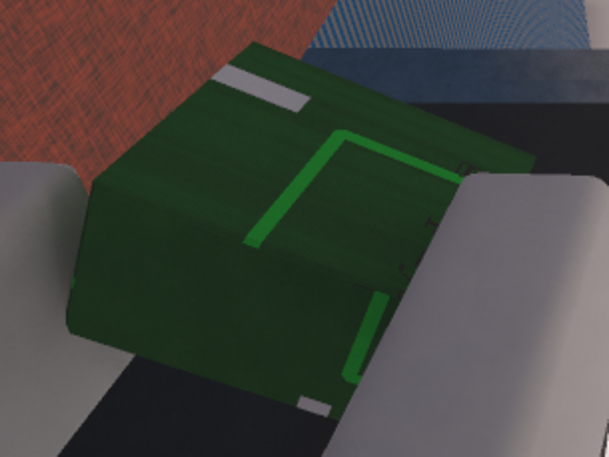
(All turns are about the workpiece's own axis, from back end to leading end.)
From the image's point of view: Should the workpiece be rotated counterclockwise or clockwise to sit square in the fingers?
counterclockwise
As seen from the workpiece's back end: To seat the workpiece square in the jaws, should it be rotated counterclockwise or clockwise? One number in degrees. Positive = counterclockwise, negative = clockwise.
26
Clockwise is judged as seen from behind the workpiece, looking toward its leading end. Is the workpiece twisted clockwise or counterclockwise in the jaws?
clockwise
